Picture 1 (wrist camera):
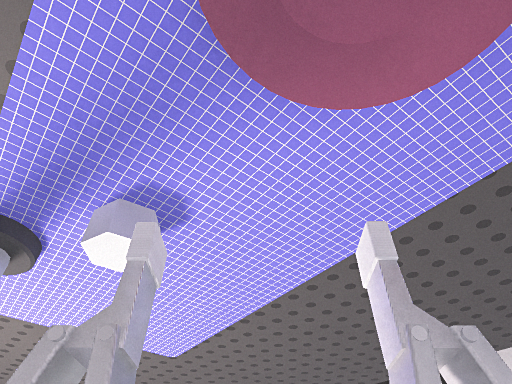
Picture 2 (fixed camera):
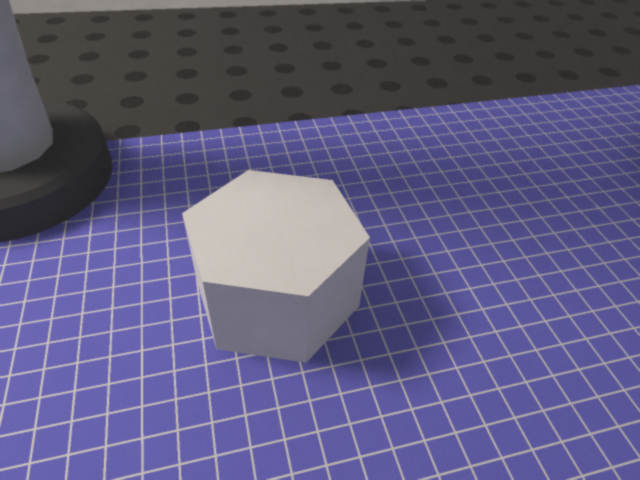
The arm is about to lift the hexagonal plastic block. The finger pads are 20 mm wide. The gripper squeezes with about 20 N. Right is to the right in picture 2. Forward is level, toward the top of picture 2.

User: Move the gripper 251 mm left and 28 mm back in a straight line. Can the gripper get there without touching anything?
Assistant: Yes
